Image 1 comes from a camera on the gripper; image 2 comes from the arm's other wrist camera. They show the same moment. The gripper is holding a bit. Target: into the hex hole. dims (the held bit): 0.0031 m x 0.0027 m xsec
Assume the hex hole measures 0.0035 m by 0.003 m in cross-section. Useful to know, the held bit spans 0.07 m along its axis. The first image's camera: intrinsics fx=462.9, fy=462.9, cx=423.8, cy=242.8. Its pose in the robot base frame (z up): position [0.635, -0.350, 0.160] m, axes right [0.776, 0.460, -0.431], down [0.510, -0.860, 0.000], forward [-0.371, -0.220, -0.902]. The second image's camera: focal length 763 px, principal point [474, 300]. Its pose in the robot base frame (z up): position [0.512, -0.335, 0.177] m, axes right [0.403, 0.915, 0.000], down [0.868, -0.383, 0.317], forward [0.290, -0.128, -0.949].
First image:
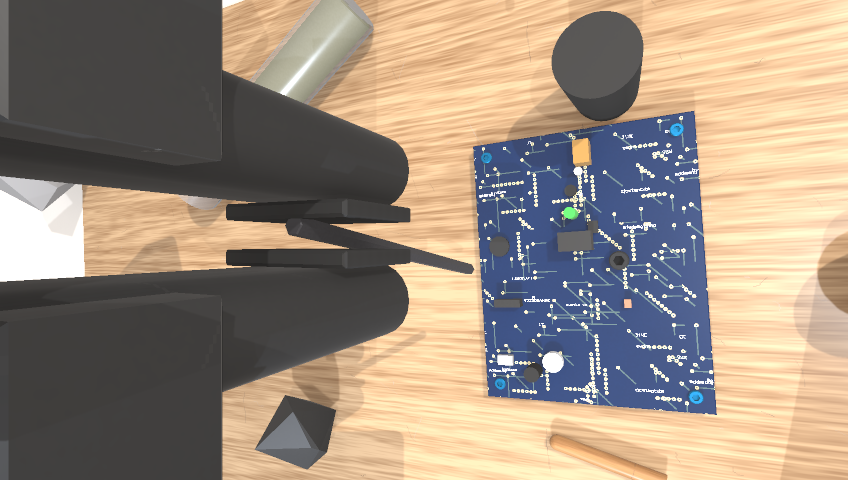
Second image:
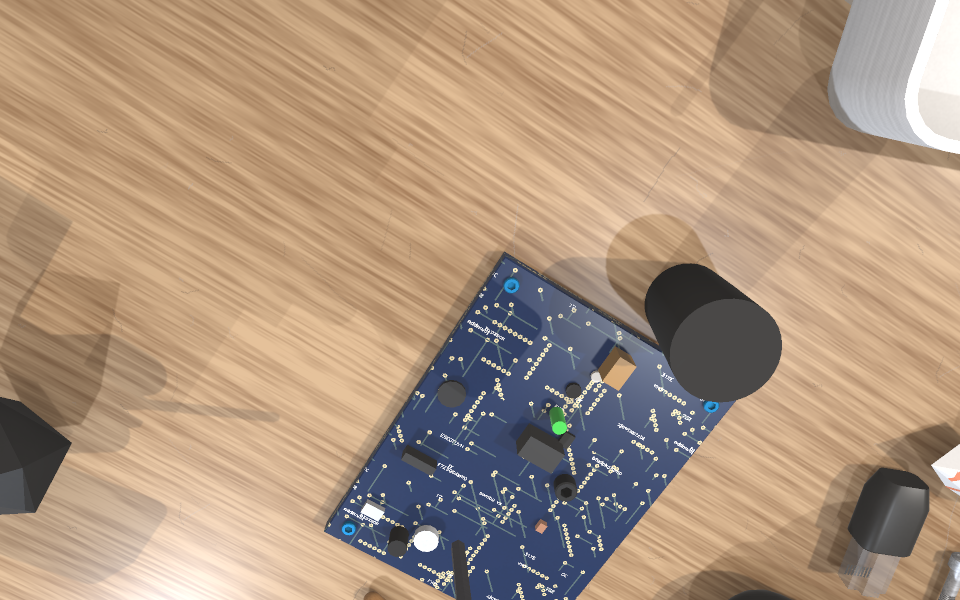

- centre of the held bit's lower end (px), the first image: [469, 269]
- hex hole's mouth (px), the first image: [618, 260]
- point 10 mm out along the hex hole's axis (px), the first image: [617, 261]
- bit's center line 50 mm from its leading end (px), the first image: [371, 244]
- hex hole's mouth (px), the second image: [566, 492]
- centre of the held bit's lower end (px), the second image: [457, 545]
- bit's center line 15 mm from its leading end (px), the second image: [462, 587]
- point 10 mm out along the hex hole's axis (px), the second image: [570, 513]
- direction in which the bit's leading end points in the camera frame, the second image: [-0.08, -0.21, 0.97]
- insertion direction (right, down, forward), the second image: [0.00, -0.32, 0.95]
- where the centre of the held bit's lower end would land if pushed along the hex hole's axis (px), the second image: [461, 430]
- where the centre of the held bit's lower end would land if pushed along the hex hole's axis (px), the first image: [515, 262]

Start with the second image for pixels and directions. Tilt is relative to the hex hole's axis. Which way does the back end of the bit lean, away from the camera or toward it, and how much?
Toward the camera, 6 degrees.

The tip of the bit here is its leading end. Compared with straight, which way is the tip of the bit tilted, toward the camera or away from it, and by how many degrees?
Away from the camera, 6°

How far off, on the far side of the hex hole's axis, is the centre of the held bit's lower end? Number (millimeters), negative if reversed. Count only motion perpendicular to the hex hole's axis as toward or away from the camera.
-22.2

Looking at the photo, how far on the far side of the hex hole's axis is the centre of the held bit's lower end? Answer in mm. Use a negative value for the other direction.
-22.2

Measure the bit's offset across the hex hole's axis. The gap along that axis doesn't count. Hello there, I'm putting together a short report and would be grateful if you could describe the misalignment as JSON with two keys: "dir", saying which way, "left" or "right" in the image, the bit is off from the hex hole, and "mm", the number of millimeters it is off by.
{"dir": "left", "mm": 27.0}

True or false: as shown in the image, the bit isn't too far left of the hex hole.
False

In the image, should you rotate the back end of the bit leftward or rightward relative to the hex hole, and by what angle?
Leftward, 5°

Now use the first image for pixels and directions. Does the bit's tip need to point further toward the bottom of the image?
No

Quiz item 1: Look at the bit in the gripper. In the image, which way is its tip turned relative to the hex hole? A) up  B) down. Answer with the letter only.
B
